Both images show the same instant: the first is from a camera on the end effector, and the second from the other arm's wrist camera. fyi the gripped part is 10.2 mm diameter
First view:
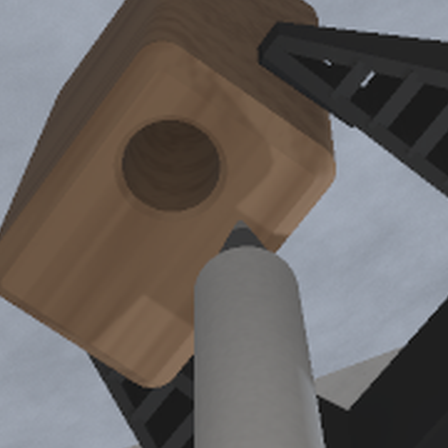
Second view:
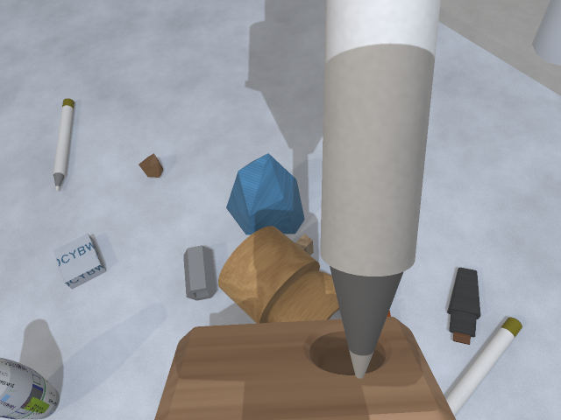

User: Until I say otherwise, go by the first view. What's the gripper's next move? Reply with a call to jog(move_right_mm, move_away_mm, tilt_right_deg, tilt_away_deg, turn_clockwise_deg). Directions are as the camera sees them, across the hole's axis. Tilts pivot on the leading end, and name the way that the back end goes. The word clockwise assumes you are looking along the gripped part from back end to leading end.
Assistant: jog(-8.2, -4.6, -3, 1, 0)
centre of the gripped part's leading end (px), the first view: (240, 224)
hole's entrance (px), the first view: (170, 169)
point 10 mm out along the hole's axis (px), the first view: (163, 206)
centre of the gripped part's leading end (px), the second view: (359, 375)
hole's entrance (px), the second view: (347, 347)
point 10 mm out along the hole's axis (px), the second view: (346, 283)
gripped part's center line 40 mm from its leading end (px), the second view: (380, 23)
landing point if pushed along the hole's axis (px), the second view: (359, 391)
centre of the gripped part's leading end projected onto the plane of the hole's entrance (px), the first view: (240, 215)
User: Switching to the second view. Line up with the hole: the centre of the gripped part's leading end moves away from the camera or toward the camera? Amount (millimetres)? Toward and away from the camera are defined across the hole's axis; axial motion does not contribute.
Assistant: away, 9 mm
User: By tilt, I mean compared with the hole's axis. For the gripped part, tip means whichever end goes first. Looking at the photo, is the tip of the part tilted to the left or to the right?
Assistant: To the left.
